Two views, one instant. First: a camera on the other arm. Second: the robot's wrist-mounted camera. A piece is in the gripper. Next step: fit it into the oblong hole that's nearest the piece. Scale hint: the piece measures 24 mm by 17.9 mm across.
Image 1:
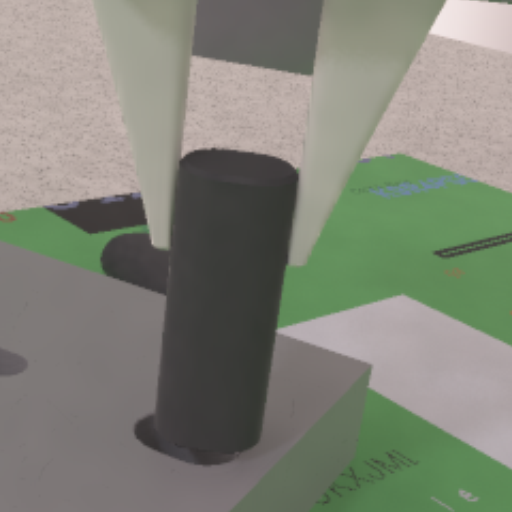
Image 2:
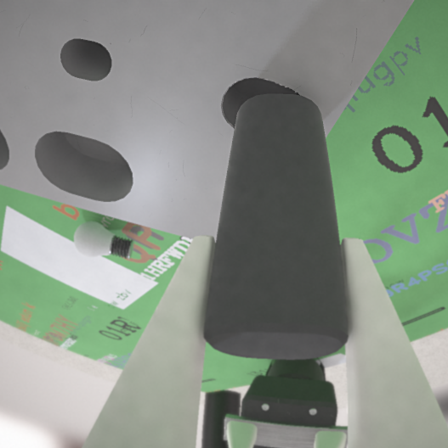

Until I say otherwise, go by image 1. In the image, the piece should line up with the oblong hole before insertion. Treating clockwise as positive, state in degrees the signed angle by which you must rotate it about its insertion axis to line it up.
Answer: +23°
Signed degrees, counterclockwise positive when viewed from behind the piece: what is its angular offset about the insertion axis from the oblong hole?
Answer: +23
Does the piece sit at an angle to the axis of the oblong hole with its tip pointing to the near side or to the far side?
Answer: Far side
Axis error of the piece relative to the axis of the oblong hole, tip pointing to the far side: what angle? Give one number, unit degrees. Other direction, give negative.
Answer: 3
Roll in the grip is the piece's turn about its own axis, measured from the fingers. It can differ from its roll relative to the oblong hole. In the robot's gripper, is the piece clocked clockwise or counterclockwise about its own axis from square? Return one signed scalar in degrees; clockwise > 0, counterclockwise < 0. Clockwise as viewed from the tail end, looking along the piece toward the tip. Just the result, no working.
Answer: 0
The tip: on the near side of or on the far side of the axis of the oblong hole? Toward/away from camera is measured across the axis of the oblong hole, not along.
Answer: Near side
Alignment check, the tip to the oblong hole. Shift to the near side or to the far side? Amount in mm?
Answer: Far side, 1.3 mm
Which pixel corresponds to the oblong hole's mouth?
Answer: x=187, y=436
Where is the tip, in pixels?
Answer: x=207, y=431
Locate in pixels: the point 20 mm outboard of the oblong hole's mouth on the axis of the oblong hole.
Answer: x=197, y=357
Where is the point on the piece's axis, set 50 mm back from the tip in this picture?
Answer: x=232, y=223
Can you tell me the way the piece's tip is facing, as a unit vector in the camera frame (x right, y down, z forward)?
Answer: [-0.09, 0.91, 0.40]
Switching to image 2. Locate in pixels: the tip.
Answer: x=279, y=119
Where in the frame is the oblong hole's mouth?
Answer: x=264, y=110
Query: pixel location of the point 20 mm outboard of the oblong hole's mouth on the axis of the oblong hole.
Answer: x=262, y=152
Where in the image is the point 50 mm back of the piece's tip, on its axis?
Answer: x=277, y=278
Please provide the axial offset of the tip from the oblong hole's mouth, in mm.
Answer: 2.8 mm
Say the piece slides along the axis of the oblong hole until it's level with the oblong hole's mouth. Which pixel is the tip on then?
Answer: x=279, y=114
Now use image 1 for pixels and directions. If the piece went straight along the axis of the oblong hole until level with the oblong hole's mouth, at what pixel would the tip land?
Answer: x=205, y=442
